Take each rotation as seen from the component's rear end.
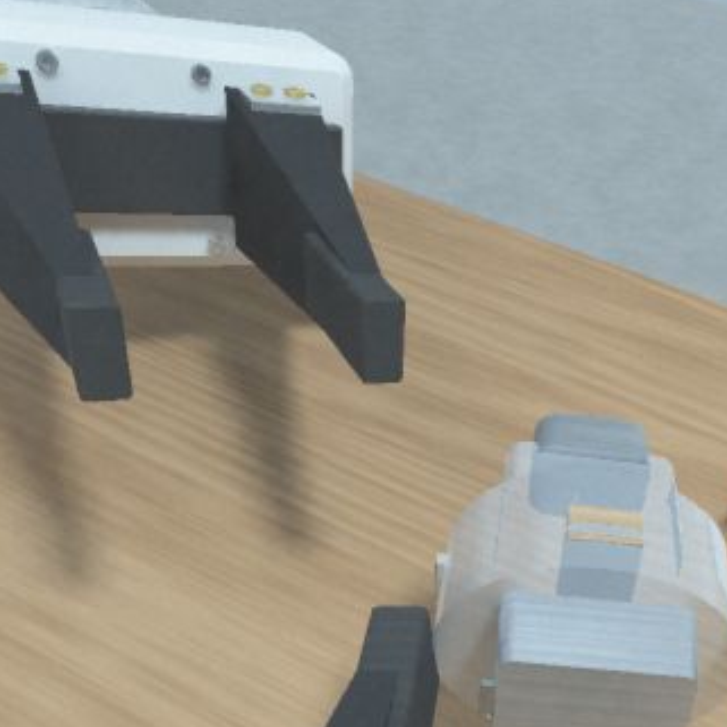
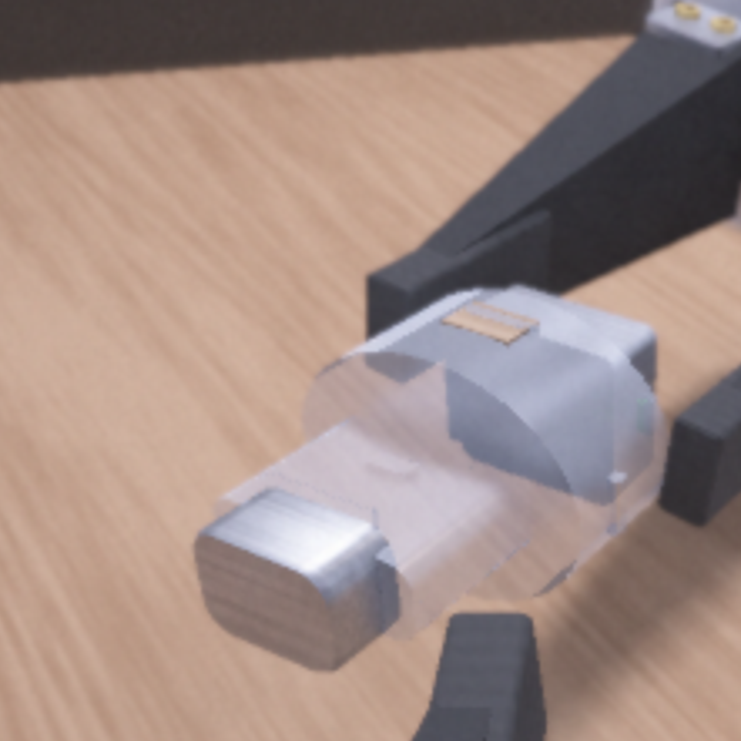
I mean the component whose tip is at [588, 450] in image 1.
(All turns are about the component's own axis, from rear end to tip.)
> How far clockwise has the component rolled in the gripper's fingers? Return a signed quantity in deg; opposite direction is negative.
8

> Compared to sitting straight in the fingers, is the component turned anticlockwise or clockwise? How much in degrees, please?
clockwise, 8°
